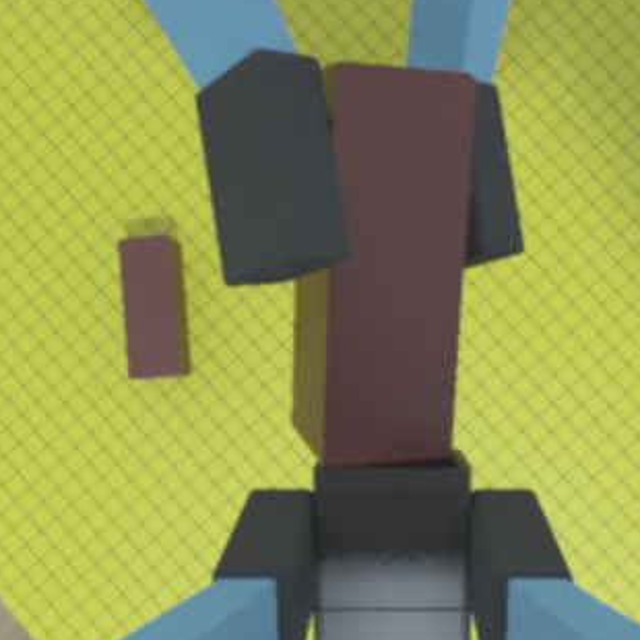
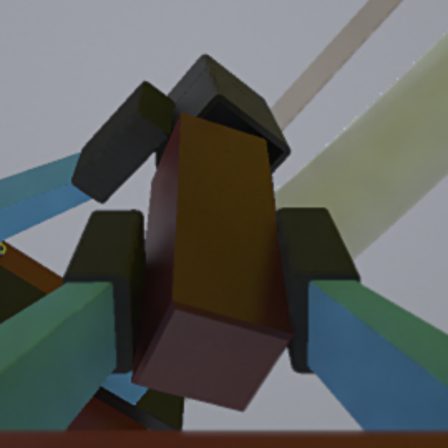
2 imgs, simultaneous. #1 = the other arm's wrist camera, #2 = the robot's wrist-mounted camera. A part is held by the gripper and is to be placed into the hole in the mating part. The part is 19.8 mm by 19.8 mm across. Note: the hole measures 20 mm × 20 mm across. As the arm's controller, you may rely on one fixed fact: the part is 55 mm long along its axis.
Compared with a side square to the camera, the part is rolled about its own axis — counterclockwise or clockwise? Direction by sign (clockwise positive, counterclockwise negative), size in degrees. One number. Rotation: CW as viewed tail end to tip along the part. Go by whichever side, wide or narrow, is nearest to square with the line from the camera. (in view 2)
22
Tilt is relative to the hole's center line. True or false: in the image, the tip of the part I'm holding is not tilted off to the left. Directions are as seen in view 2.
True
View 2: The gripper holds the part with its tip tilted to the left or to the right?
The tip is tilted to the right.
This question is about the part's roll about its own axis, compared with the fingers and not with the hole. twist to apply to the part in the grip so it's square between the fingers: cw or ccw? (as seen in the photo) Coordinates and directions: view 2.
ccw
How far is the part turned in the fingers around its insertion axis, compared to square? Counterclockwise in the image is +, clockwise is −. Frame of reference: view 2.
-22°
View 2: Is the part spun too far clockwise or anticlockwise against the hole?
anticlockwise
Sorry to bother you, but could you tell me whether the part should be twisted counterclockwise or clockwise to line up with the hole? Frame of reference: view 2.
Clockwise
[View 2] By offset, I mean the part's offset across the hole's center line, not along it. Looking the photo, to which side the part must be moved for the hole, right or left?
Right
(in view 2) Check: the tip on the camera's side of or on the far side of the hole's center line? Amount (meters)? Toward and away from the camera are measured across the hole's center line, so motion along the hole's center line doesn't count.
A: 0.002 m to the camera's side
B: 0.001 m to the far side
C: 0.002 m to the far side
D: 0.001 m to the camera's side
A
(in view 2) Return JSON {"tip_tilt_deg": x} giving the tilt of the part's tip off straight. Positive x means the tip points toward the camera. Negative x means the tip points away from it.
{"tip_tilt_deg": 9}
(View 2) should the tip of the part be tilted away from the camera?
yes
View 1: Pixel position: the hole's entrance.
(392, 458)
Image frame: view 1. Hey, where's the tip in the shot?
(367, 445)
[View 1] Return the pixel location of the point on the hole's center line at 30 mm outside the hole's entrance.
(392, 266)
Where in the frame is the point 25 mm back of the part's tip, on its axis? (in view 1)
(374, 285)
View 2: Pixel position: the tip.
(207, 158)
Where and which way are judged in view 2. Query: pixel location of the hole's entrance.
(223, 158)
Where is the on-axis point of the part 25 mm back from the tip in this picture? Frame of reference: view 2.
(208, 233)
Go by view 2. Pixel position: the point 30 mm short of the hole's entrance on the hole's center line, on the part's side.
(242, 225)
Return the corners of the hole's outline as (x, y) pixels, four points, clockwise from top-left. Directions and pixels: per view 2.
(218, 101), (284, 151), (228, 212), (162, 165)
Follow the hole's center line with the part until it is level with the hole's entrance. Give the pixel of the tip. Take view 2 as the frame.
(206, 154)
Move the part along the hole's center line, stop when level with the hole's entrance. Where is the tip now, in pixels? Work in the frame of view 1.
(367, 459)
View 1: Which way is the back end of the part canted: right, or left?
It's canted right.
